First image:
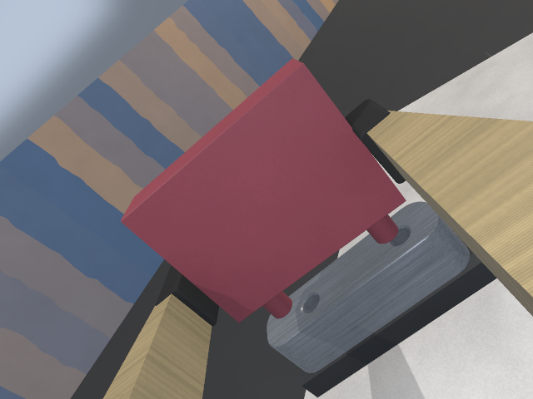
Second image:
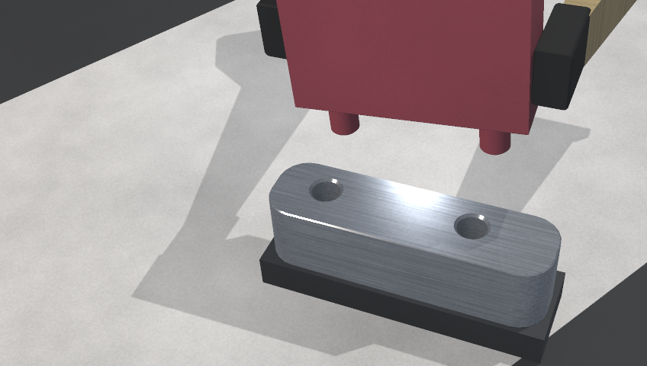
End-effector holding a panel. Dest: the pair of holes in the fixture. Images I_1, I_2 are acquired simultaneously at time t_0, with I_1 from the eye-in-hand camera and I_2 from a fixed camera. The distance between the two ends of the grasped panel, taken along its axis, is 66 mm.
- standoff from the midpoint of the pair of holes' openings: 15.5 mm
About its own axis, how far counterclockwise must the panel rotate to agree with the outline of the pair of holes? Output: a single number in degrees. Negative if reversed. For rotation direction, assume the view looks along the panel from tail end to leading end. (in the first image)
-3
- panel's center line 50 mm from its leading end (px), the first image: [242, 175]
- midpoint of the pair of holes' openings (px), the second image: [397, 207]
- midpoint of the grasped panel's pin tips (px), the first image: [334, 273]
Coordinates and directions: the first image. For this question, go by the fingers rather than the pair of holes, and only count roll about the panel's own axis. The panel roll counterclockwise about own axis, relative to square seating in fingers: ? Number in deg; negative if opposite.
3
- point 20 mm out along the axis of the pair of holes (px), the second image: [396, 157]
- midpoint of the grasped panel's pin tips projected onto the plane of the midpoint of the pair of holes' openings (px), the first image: [360, 297]
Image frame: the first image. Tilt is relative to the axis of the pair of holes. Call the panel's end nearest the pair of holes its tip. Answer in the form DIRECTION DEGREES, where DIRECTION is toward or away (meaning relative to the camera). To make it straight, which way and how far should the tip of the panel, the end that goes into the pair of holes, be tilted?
toward 2
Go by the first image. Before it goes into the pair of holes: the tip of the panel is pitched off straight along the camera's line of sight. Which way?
Away from the lens
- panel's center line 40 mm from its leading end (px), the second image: [409, 21]
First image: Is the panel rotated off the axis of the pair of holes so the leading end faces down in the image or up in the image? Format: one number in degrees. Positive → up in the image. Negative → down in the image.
-4
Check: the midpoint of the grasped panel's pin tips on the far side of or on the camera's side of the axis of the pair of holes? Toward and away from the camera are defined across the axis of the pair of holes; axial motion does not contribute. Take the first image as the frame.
camera's side
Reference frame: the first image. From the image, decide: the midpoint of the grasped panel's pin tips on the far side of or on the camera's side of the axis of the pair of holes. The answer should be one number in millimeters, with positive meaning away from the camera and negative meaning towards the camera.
-14.6
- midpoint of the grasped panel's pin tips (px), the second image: [418, 136]
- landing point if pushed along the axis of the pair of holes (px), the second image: [417, 175]
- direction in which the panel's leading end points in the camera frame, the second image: [0.13, 0.76, 0.64]
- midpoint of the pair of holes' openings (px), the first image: [352, 270]
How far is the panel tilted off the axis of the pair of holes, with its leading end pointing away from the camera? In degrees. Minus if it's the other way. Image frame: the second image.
-2
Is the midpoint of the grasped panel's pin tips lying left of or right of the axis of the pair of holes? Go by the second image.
right
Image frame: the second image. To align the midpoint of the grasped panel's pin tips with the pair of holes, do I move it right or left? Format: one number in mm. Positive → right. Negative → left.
-6.2
